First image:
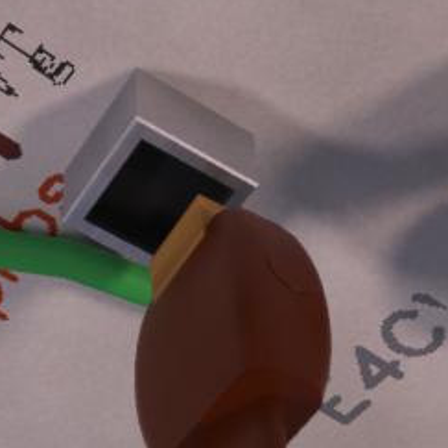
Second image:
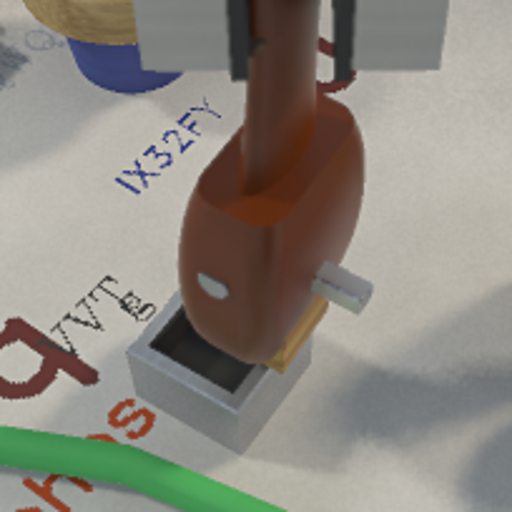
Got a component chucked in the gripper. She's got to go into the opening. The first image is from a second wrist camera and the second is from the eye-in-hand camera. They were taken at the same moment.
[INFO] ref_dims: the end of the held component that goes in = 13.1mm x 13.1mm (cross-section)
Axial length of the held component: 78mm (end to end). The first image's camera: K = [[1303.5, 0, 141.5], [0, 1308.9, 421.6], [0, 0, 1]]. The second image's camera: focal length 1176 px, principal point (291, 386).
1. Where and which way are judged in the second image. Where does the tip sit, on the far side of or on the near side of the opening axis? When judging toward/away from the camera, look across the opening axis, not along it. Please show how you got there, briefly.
The second image: tip at (267, 324), opening at (219, 332)
The first image: tip at (212, 244), opening at (158, 205)
Let g be the gap along the axis, d the offset away from the second image's camera, and s the offset to the right in the second image
s ≈ 7.3 mm
In the second image it looks 0.6 mm out along the axis: 0.55 g + 0.84 d - 0.03 s = 0.6
In the first image it looks 5.5 mm out along the axis: 0.56 g - 0.83 d - 0.06 s = 5.5
Solving: g = 6.1 mm, d = -3.0 mm
=> near side
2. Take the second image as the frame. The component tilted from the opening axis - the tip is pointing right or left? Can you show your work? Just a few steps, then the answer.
Tip at (267, 324)
50 mm back along its center line: (281, 83)
If it were straight, that would be at (257, 78)
The difference has a component of 23.6 px right
At about 8.9 px/mm, that's 23.6 / 8.9 = 2.7 mm
Its tail end leans asin(2.7 / 50) = 3° that way, so its tip points left
=> left
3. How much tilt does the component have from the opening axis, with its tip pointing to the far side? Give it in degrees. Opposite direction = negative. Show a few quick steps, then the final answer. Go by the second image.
If it were straight, the component would be seen about 34° from end-on
It's seen about 33° from end-on
Its tail end leans 34 - 33 = 1° to the near side, so its tip points to the far side
=> +1
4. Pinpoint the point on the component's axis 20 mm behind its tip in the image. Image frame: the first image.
(225, 336)
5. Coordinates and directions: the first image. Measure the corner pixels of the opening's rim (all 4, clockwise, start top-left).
(142, 143), (230, 191), (173, 262), (88, 218)
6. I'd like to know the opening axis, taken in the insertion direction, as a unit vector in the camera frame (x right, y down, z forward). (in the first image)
[0.00, -0.69, 0.72]
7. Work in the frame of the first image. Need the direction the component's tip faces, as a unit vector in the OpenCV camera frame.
[-0.05, -0.70, 0.71]
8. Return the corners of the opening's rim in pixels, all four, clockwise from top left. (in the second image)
(207, 278), (285, 320), (232, 389), (152, 345)
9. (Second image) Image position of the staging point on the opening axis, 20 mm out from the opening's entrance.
(211, 254)
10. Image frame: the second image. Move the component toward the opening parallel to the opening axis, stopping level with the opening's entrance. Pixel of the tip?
(268, 346)
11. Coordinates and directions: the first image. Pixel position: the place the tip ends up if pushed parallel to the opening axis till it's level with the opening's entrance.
(210, 219)
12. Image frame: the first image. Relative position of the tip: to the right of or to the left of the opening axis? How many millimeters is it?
7.4 mm right
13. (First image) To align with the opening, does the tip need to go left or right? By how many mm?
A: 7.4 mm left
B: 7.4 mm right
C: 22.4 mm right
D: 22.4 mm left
A
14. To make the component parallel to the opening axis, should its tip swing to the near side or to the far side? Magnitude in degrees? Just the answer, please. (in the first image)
1° to the far side
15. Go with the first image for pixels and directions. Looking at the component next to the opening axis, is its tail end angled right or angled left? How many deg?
3° right
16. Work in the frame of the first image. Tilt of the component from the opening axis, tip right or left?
left
